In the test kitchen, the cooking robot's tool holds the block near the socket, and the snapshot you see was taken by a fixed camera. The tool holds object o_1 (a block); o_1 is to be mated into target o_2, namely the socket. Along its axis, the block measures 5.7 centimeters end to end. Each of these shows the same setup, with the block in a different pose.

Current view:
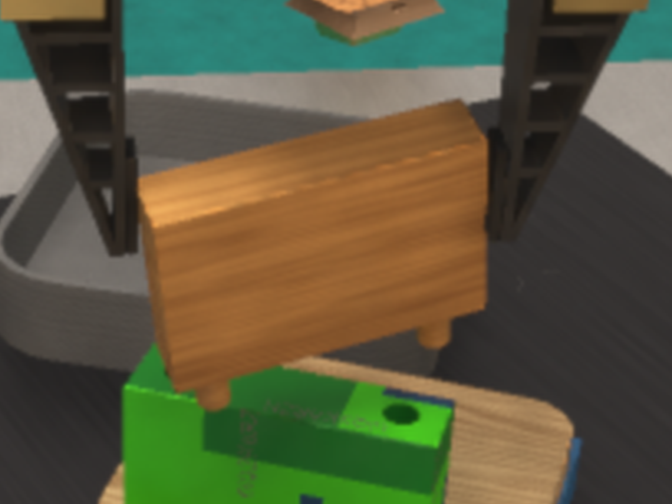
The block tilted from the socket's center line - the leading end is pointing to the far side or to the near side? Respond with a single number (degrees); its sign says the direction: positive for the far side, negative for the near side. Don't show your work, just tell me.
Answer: 15

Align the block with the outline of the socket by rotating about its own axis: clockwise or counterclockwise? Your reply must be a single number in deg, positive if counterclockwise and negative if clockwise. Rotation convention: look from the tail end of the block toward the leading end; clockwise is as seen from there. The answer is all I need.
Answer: -34

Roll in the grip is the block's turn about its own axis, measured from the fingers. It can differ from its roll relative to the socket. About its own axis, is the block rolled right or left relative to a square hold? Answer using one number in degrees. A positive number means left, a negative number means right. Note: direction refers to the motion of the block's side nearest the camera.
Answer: -12
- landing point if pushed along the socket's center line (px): [322, 408]
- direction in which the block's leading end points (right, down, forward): [-0.01, 0.69, 0.72]
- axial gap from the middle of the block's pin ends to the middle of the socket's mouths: 10 mm

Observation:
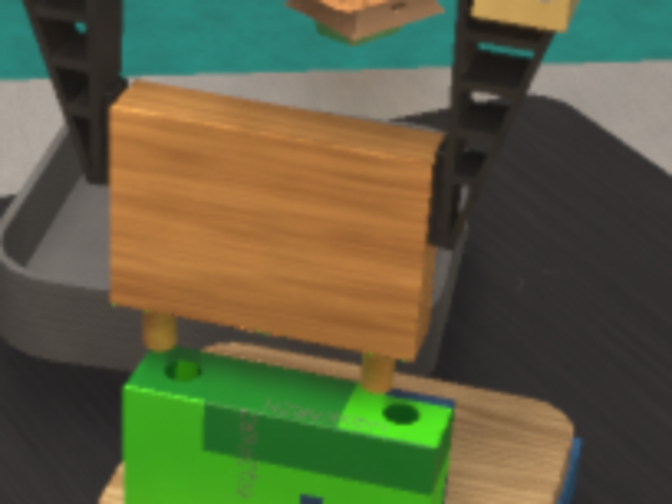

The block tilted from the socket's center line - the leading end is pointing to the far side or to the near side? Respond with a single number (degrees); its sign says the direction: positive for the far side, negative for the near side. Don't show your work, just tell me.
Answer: 0

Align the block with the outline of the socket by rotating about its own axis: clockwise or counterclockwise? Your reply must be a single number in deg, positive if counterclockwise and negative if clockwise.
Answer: 0

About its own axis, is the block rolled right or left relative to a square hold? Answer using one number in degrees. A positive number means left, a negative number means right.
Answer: 0
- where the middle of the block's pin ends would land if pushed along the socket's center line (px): [266, 376]
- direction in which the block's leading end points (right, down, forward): [-0.09, 0.85, 0.51]
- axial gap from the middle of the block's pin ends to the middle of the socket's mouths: 3 mm

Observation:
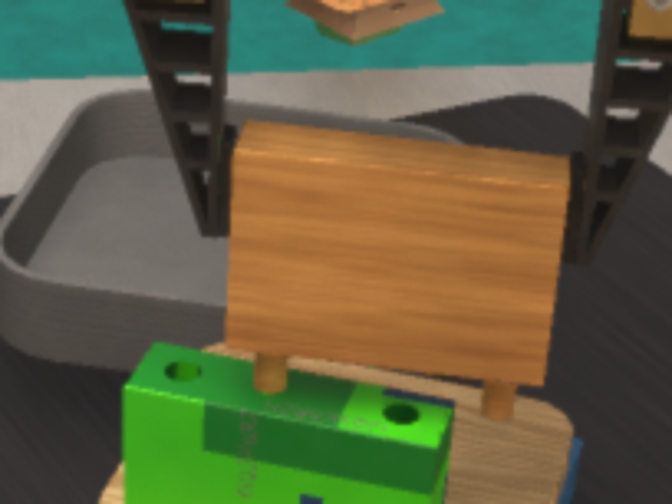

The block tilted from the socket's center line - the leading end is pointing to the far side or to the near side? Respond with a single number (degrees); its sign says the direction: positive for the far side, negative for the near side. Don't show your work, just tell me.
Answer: 0

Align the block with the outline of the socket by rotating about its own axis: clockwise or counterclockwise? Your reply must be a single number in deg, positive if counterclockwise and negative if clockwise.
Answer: -8

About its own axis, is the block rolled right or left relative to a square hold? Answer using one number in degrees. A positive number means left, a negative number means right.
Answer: 5
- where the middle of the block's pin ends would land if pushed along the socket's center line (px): [382, 407]
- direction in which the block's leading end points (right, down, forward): [-0.09, 0.85, 0.51]
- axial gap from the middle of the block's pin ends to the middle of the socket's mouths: 2 mm

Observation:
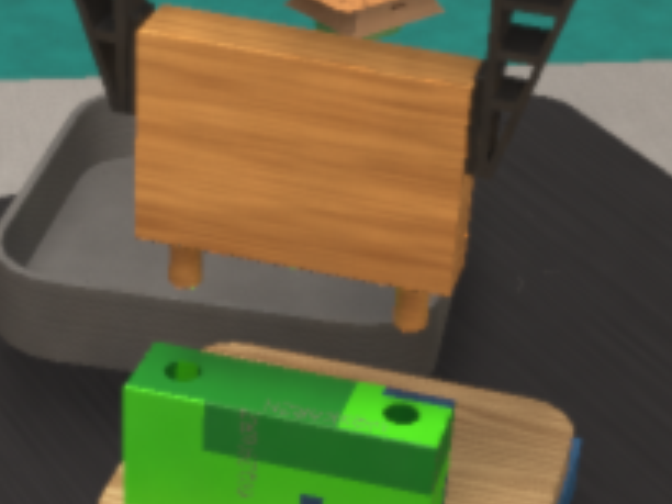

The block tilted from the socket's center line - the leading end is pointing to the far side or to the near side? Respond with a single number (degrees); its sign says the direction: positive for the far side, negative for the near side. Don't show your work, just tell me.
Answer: 0

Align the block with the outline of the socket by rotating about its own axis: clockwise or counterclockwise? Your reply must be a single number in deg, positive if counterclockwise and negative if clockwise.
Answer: 0

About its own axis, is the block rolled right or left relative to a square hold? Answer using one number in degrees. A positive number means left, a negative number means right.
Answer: 0
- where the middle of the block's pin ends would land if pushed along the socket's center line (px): [291, 392]
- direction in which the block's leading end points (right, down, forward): [-0.09, 0.85, 0.51]
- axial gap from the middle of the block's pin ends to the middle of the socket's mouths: 22 mm

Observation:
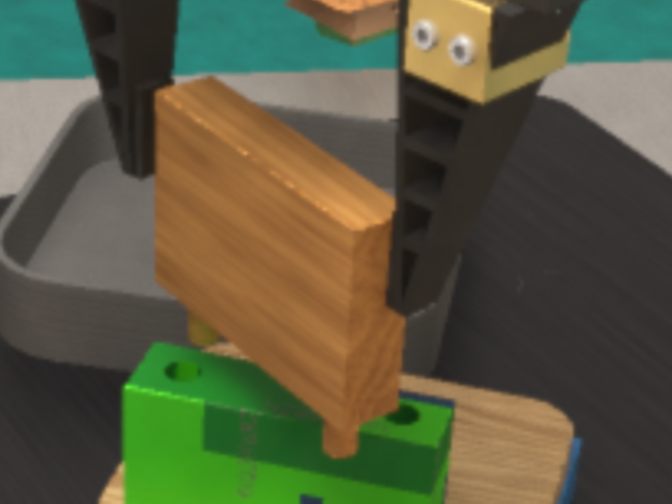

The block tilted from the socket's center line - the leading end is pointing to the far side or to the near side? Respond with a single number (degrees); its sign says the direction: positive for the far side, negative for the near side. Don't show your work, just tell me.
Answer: 2

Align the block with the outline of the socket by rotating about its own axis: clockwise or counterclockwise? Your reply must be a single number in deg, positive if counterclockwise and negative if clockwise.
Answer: 38

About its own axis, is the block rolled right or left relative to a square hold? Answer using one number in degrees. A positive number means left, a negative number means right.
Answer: 10
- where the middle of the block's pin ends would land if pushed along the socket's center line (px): [269, 404]
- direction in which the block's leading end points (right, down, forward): [-0.08, 0.84, 0.54]
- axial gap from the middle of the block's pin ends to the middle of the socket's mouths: 3 mm

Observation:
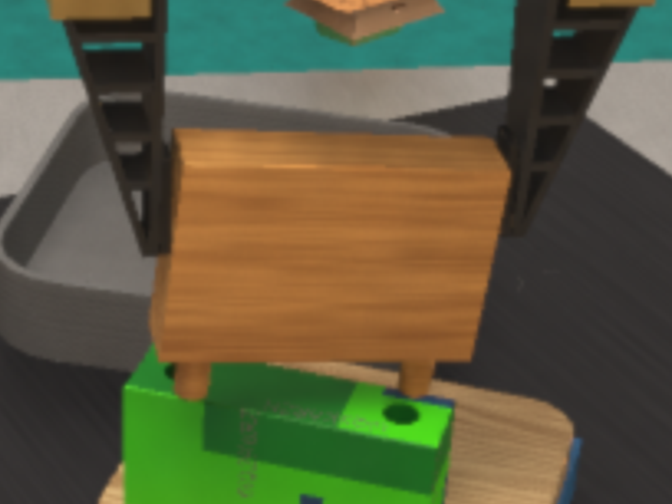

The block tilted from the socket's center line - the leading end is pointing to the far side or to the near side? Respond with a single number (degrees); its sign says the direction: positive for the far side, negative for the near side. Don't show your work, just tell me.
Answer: 2

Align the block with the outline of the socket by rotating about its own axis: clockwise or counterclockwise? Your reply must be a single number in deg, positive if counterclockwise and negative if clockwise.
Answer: -28

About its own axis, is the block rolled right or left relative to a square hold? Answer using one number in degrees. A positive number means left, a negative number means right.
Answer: 0
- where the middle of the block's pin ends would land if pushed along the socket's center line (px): [302, 401]
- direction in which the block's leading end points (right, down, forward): [-0.18, 0.83, 0.53]
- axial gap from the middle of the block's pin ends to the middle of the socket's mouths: 2 mm
